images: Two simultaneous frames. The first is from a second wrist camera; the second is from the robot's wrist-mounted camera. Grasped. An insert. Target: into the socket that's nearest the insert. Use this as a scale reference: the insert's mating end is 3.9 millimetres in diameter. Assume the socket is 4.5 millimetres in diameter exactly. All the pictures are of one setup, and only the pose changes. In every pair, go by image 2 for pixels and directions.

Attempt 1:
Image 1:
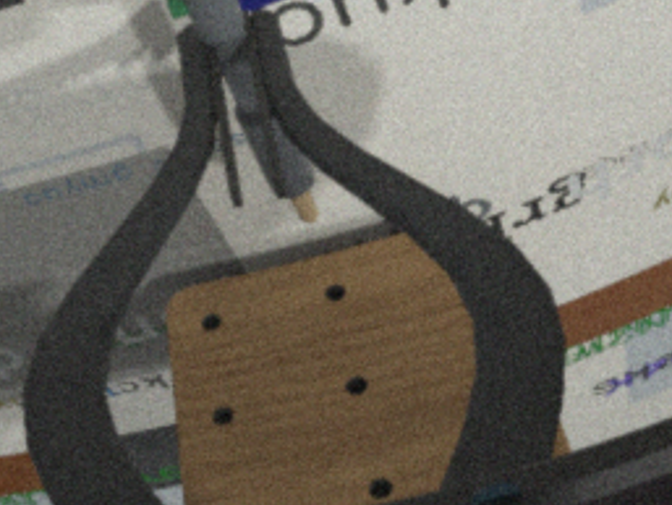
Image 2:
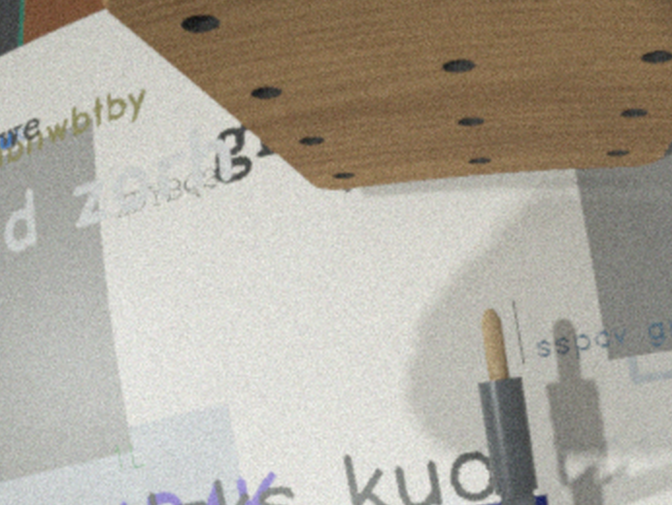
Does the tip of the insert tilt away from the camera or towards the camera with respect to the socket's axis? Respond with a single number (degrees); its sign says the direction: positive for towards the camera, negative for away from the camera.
-0.3
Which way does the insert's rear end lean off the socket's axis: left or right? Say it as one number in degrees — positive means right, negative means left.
4.4

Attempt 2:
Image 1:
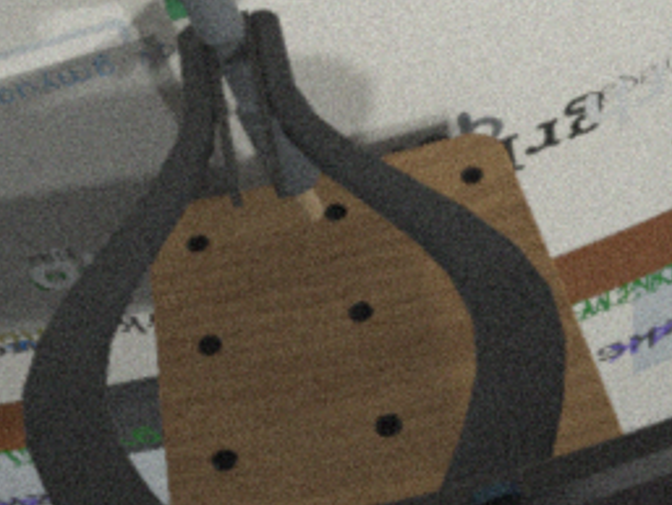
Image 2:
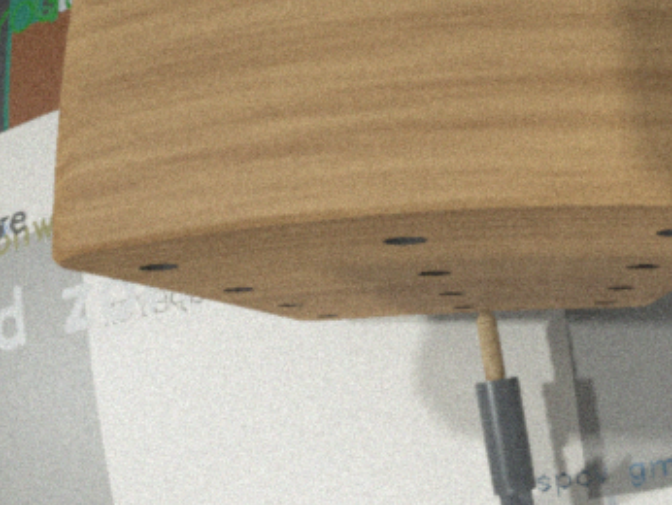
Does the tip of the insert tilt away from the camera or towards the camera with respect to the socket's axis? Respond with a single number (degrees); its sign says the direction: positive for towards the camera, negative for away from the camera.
-1.1
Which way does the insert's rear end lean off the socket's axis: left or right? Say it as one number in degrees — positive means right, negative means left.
7.4

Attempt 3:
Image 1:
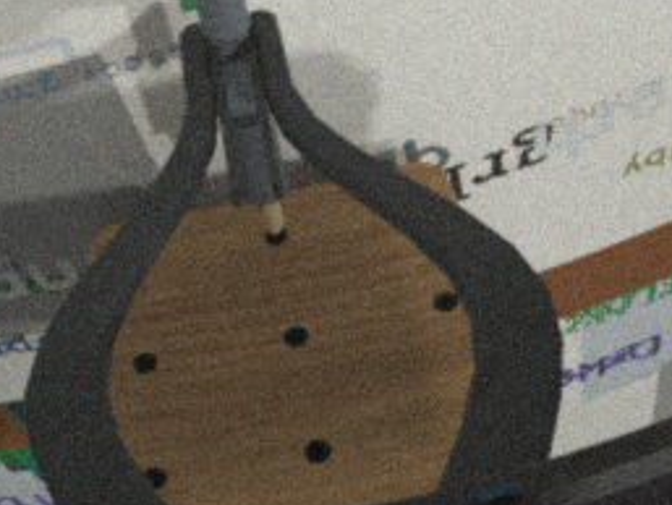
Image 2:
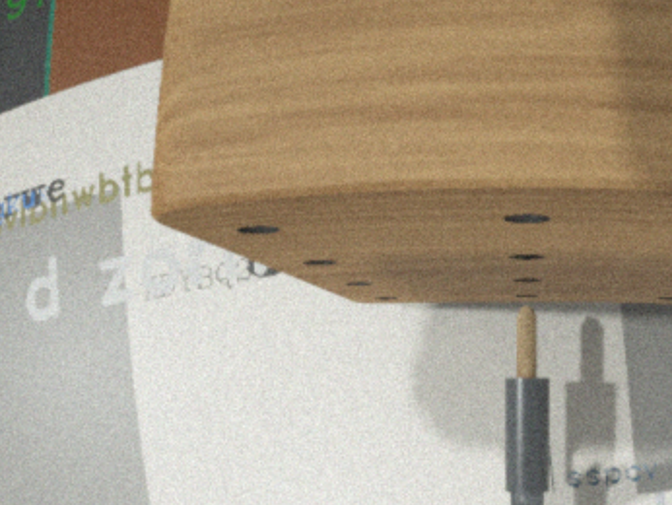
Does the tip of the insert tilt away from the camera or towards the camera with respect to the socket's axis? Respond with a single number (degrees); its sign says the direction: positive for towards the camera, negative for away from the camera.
0.0
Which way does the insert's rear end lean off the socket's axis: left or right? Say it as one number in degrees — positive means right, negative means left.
0.0

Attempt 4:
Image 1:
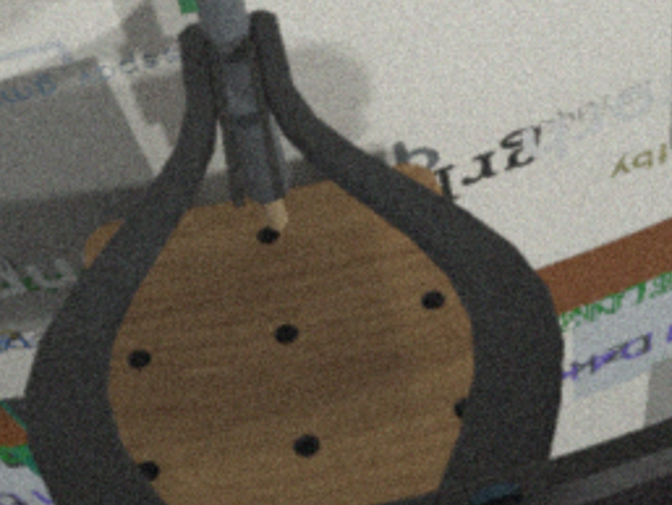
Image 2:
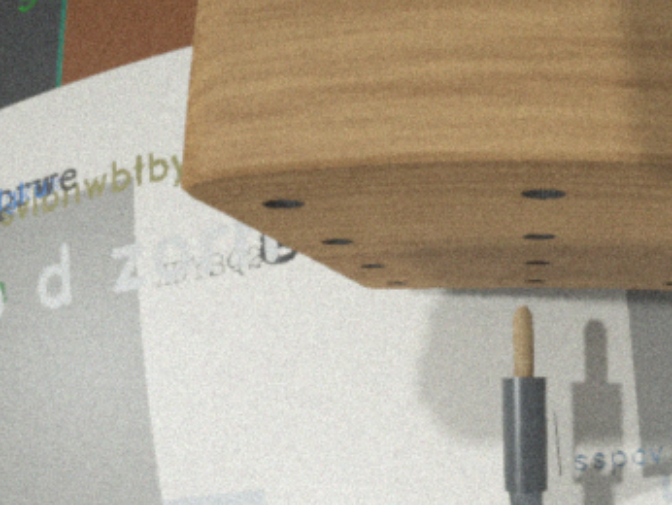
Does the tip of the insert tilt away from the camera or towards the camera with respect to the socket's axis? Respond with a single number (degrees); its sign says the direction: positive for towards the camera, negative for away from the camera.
-0.8
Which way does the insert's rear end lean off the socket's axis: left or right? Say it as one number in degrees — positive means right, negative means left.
1.0

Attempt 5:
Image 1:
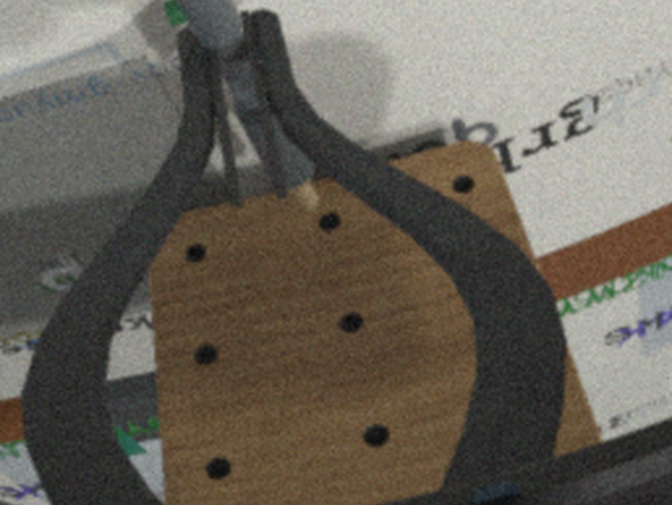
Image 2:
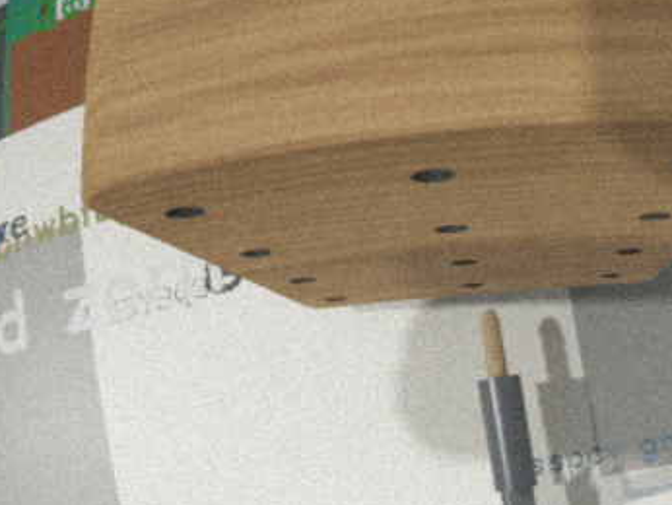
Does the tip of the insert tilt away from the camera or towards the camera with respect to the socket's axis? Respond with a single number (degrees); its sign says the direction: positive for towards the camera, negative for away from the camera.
-2.6
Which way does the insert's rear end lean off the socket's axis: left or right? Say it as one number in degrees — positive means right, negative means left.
4.6
